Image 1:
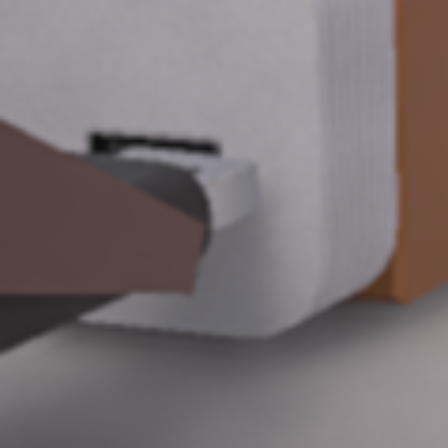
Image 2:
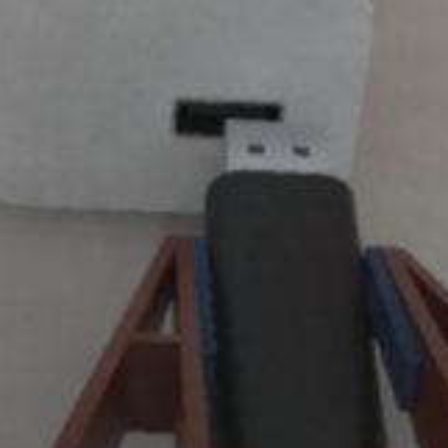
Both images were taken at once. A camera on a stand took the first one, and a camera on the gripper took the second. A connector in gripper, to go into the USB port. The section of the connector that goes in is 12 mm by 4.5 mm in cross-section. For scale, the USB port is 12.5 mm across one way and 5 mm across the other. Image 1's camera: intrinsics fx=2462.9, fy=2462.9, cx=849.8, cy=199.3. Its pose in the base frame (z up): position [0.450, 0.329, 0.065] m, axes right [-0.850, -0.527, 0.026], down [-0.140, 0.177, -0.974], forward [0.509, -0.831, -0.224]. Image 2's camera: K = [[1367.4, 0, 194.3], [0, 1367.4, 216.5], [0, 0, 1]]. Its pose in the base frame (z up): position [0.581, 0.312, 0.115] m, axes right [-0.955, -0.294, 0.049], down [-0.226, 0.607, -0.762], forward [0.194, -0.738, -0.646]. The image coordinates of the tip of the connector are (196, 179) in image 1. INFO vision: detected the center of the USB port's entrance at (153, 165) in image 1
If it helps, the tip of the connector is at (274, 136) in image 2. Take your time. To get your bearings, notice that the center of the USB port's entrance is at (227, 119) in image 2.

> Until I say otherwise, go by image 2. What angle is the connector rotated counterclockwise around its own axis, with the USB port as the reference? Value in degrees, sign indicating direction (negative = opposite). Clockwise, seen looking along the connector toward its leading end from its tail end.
-1.3
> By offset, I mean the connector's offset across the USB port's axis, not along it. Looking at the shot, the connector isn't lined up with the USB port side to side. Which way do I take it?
Left
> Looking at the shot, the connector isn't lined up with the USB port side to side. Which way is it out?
Right
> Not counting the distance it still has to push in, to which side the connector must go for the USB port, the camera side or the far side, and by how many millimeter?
To the camera side, 1 mm.
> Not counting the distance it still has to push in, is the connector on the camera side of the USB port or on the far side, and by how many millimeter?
On the far side, 1 mm.
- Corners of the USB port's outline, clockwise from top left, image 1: (88, 131), (217, 142), (219, 198), (90, 187)
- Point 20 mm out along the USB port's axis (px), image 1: (22, 214)
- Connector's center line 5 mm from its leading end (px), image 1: (166, 191)
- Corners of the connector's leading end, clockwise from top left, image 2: (225, 118), (326, 124), (321, 154), (222, 148)
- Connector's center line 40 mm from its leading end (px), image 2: (292, 383)
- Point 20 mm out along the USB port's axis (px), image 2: (230, 228)
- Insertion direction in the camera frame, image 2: [0.00, -0.65, 0.76]
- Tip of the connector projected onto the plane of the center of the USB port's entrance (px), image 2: (273, 123)
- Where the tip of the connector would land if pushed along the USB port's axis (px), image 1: (211, 173)
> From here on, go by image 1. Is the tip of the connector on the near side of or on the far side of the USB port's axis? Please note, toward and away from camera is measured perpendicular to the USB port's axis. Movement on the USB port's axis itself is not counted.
Near side
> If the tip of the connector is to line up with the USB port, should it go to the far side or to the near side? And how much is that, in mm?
Far side, 5 mm
